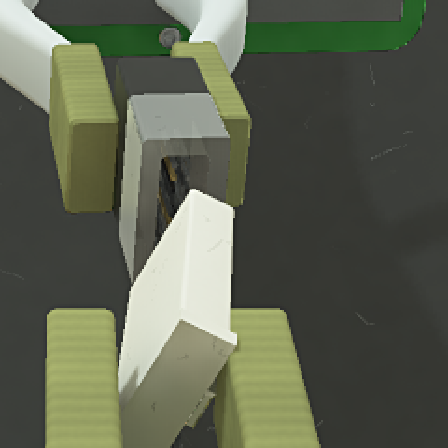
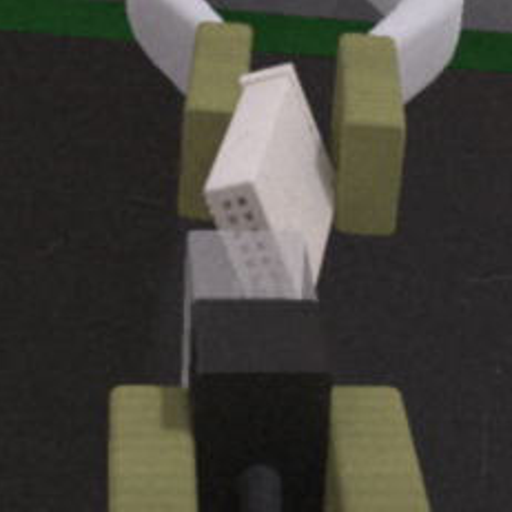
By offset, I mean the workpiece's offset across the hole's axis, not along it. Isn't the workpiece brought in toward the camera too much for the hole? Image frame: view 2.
Yes
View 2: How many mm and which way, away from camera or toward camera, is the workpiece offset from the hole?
2 mm toward the camera.
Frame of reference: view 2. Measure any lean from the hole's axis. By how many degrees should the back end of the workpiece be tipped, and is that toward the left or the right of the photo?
14°, toward the left.
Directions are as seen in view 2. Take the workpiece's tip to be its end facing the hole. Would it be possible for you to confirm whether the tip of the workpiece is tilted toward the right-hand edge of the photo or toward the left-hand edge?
It is tilted toward the left-hand edge.
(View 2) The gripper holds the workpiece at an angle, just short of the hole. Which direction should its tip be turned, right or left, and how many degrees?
Right, 14 degrees
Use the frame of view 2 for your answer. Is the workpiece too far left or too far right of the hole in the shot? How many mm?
Right, 3 mm
